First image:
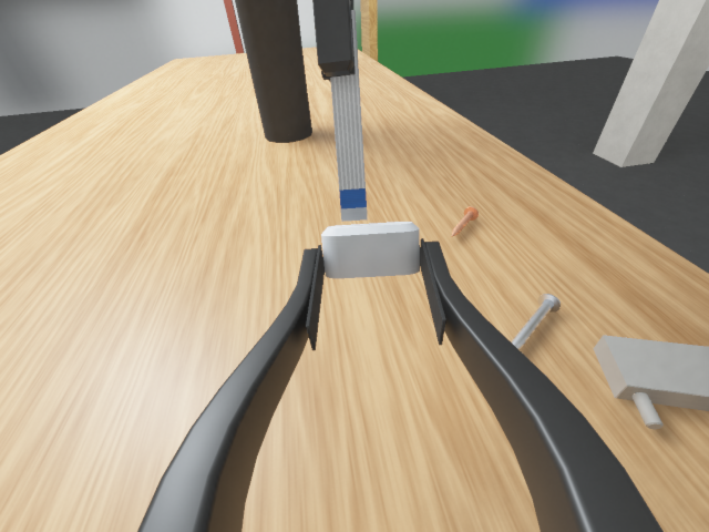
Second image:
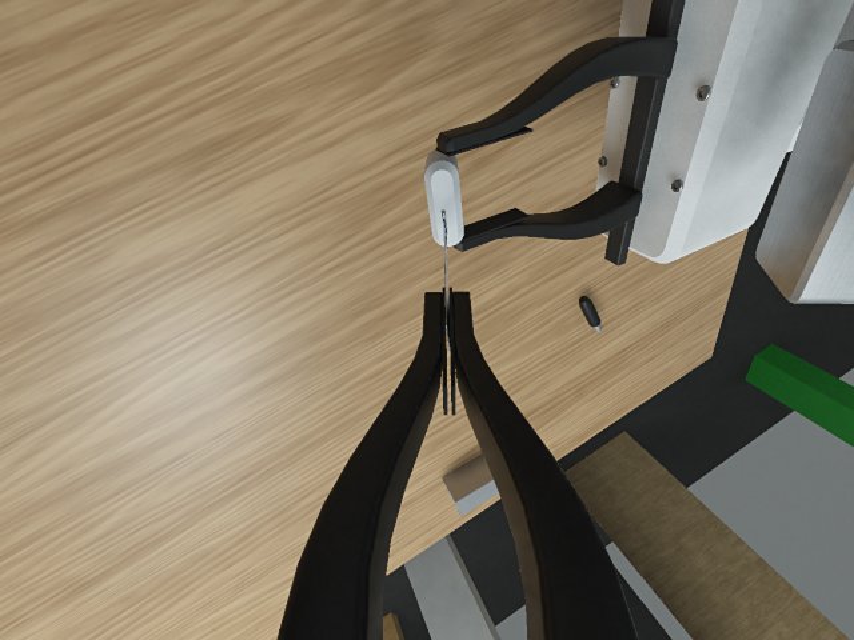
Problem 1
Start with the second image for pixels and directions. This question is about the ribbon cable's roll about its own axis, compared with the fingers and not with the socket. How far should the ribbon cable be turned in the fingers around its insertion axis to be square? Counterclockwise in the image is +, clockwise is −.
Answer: -5°

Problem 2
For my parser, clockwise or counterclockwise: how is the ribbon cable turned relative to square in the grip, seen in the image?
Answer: counterclockwise
